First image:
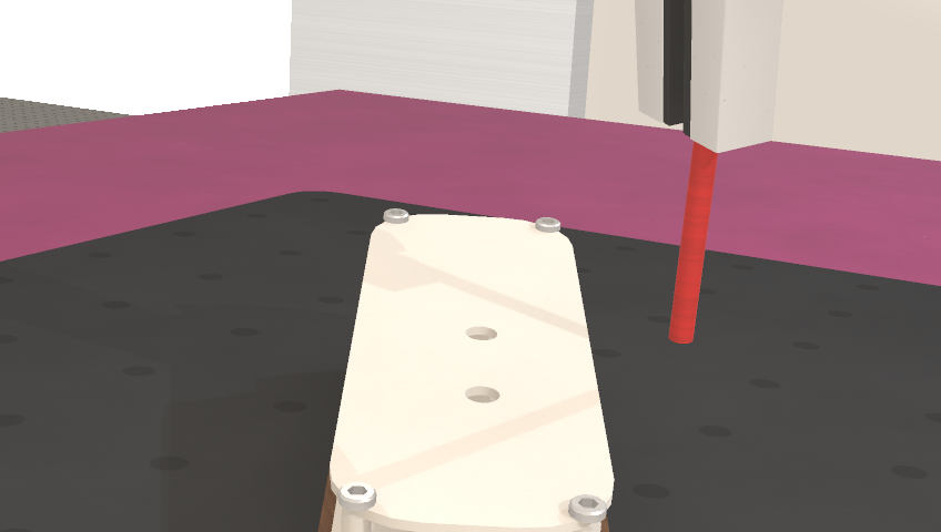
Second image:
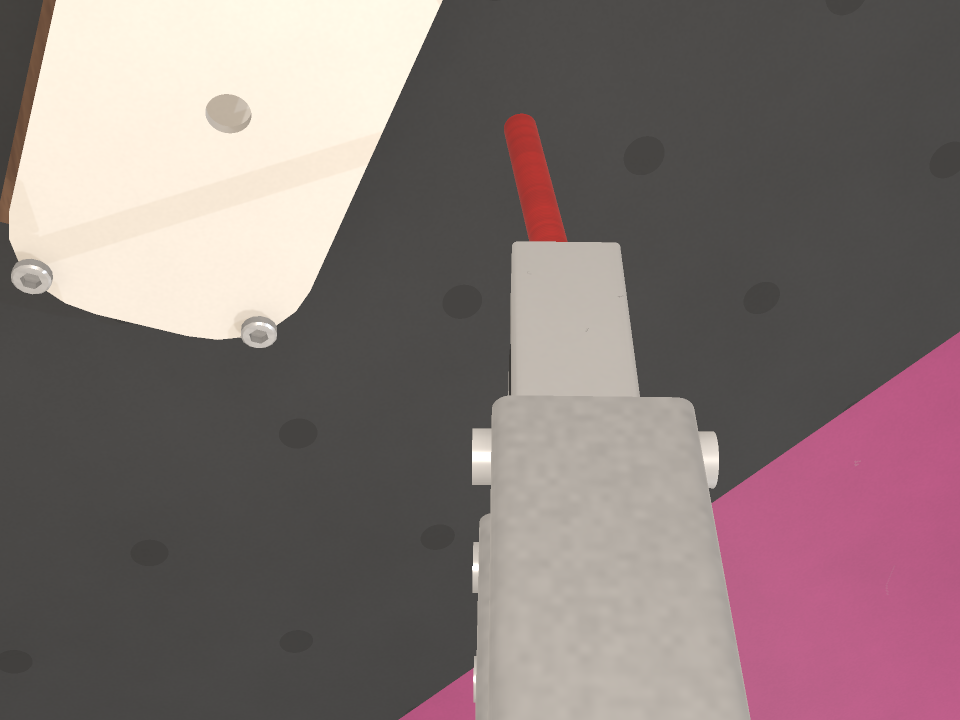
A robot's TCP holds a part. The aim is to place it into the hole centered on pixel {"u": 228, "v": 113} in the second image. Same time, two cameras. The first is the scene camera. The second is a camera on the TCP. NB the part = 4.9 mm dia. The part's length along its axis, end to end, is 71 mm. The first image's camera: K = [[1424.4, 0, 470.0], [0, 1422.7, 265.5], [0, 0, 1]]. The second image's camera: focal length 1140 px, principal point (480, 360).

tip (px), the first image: (680, 338)
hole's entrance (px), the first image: (482, 394)
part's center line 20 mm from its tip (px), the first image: (692, 245)
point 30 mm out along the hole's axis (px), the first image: (492, 248)
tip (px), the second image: (520, 127)
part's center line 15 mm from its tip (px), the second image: (534, 187)
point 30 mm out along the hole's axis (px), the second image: (218, 238)
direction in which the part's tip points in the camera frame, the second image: [-0.11, -0.69, 0.71]
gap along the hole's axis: 6.4 mm
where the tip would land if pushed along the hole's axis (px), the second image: (514, 104)
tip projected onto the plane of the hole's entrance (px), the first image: (677, 366)
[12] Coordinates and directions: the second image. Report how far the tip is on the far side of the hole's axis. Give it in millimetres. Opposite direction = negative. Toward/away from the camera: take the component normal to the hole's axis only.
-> 1.7
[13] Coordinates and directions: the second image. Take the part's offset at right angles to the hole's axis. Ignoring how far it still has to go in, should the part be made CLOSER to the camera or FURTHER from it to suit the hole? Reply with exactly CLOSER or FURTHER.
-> CLOSER
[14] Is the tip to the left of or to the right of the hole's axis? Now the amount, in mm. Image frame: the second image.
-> 42.9 mm right
